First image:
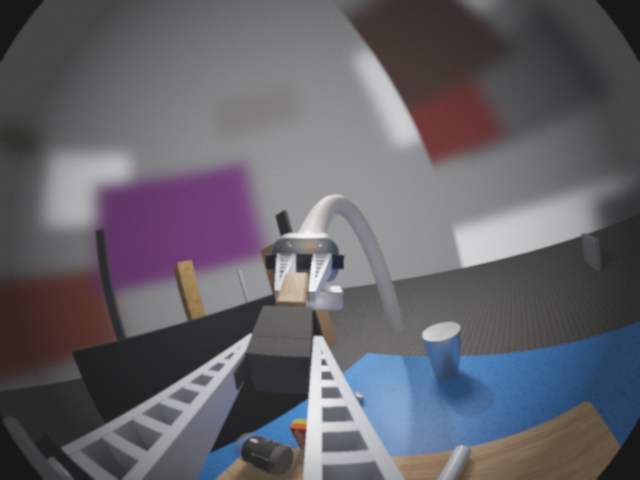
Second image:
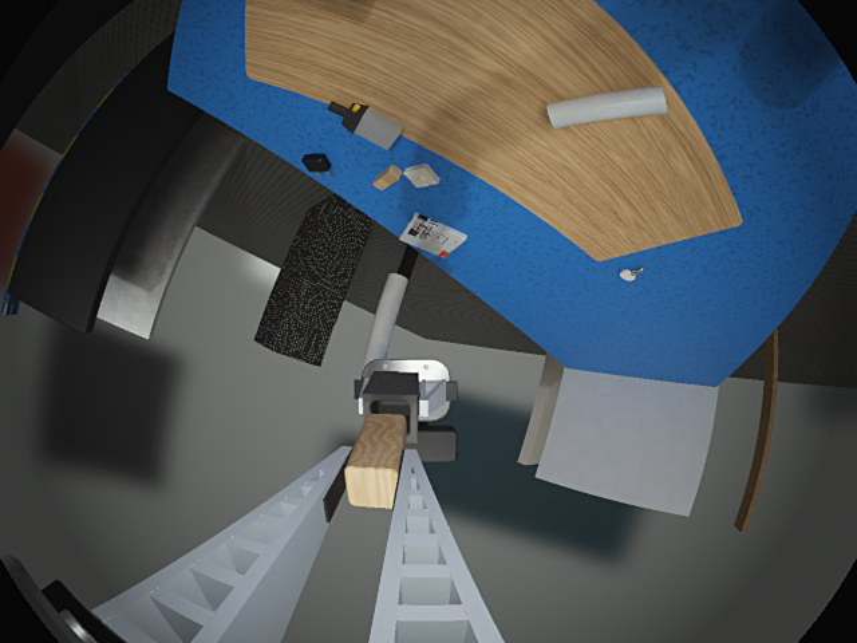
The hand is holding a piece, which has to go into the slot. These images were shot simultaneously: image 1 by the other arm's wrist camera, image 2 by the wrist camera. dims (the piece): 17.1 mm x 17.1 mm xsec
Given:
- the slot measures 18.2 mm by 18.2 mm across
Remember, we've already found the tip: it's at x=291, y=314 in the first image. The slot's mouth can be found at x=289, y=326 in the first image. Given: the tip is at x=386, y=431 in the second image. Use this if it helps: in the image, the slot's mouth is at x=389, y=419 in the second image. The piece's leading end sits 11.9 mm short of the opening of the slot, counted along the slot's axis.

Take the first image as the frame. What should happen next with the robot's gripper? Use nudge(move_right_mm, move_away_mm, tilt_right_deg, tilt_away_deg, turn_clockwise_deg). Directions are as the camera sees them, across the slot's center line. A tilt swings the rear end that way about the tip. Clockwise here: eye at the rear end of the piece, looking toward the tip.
nudge(0.2, -0.3, 0, 0, 0)

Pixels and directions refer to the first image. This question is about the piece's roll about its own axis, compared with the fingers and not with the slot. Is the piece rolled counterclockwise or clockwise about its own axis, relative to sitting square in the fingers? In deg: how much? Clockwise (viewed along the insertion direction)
0°
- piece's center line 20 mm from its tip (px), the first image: x=294, y=296
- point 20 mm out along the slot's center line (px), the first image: x=292, y=306
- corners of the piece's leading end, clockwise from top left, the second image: x=366, y=413, x=404, y=415, x=405, y=447, x=369, y=446
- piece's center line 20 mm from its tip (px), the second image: x=380, y=456
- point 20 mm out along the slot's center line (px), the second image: x=384, y=441
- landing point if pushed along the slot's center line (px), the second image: x=389, y=419
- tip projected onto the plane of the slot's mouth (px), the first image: x=288, y=326

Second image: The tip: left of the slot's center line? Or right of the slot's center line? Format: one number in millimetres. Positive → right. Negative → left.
0
